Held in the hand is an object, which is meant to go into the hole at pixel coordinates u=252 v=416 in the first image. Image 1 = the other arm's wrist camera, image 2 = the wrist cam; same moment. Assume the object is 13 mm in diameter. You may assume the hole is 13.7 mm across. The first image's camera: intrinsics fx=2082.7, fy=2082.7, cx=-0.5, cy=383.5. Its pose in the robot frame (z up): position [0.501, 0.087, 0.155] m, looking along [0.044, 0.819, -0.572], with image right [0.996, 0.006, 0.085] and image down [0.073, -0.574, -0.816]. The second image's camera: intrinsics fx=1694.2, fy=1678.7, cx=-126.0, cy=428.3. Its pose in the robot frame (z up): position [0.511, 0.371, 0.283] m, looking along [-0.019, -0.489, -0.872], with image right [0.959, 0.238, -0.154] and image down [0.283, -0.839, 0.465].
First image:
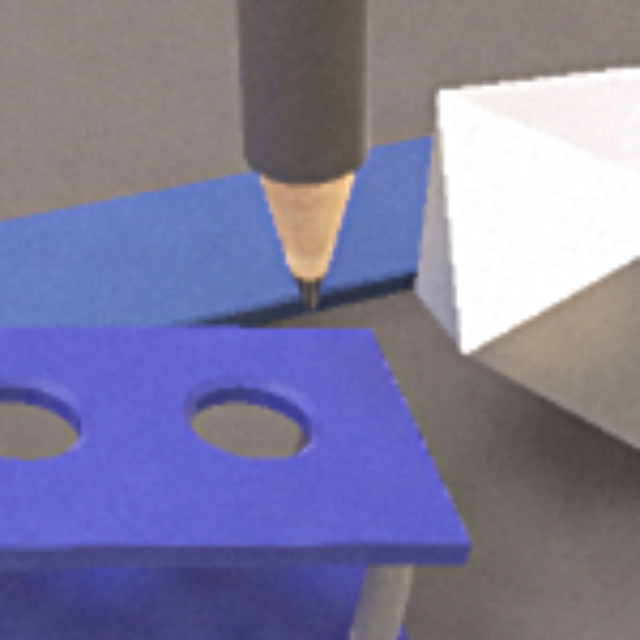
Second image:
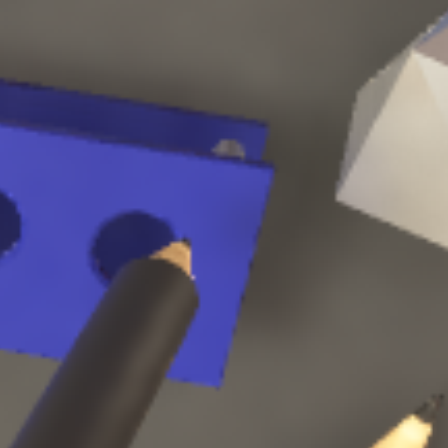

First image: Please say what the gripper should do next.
Swing the object's back end 9.8 deg to the right and 8.4 deg further from the camera, pivoting on its leading end. Move the object 3.7 mm to the left and 9.0 mm nearer to the camera. Then push it straight in.
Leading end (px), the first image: [309, 305]
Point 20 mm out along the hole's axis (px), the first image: [282, 260]
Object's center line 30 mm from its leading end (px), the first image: [304, 73]
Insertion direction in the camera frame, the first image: [-0.09, 0.82, 0.57]
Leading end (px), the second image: [185, 241]
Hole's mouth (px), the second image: [136, 253]
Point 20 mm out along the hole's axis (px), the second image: [133, 302]
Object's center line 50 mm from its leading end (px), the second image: [102, 390]
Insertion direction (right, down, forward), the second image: [0.15, -0.46, 0.87]
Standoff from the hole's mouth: 9.8 mm
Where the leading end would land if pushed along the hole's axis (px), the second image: [185, 218]
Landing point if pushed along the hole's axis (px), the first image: [295, 377]
